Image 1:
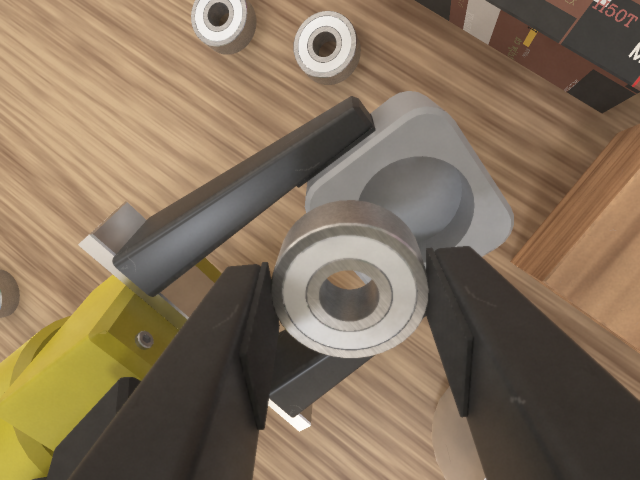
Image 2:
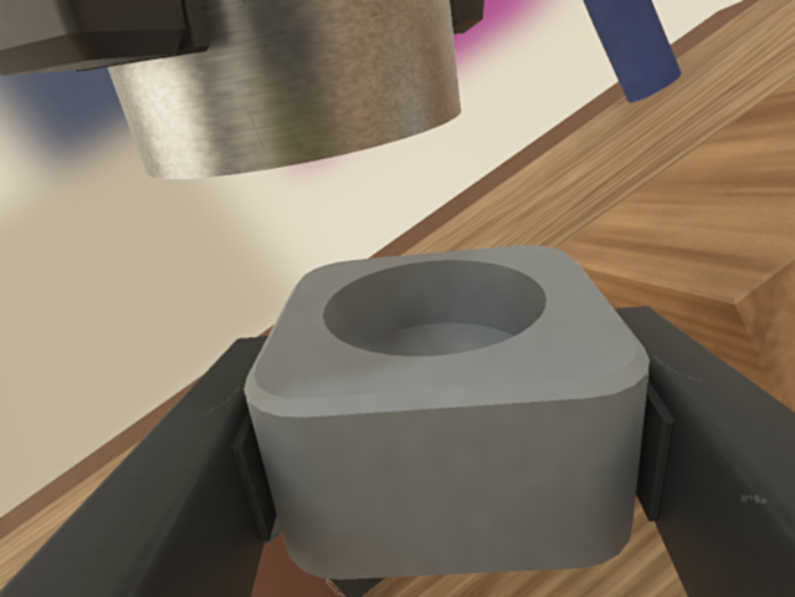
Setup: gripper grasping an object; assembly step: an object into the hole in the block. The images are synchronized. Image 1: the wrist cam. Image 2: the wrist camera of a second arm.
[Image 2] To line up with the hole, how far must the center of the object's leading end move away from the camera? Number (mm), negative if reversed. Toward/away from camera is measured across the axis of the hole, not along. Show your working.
Image 2: leading end at (307, 135), hole at (432, 299)
Image 1: leading end at (349, 266), hole at (414, 213)
Let g be the gap along the axis, d the offset away from image 2's camera, and s the offset to the right in image 2
s ≈ -11.0 mm
In image 2 it looks 15.4 mm out along the axis: 0.91 g + 0.42 d + 0.04 s = 15.4
In image 1 it looks -15.4 mm across the axis (right is positive): 0.96 d + 0.29 s = -15.4
Solving: g = 23.3 mm, d = -12.7 mm
Final answer: +12.7
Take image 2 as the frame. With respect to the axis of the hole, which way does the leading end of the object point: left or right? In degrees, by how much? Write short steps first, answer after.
Leading end at (307, 135)
10 mm back along its center line: (278, 9)
If it were straight, that would be at (285, 8)
The difference has a component of 7.6 px left
At about 12.38 px/mm, that's 7.6 / 12.38 = 0.6 mm
Its rear end leans asin(0.6 / 10) = 3° that way, so its leading end points right
Final answer: right, 3°
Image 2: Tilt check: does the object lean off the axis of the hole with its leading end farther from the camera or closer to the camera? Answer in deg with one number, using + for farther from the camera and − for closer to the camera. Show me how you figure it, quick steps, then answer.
If it were straight, the object would be seen about 84° from end-on
It's seen about 83° from end-on
Its rear end leans 84 - 83 = 1° closer to the camera, so its leading end points farther from the camera
Final answer: +1
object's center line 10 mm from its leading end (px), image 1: (349, 294)
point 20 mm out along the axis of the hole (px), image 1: (433, 254)
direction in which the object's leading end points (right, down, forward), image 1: [0.07, -0.43, 0.90]
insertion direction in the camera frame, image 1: [0.01, -0.46, 0.89]
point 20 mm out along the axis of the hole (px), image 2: (418, 139)
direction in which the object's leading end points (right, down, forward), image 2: [0.16, 0.89, 0.43]
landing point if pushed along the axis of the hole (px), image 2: (344, 361)
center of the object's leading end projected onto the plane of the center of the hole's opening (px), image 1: (344, 217)
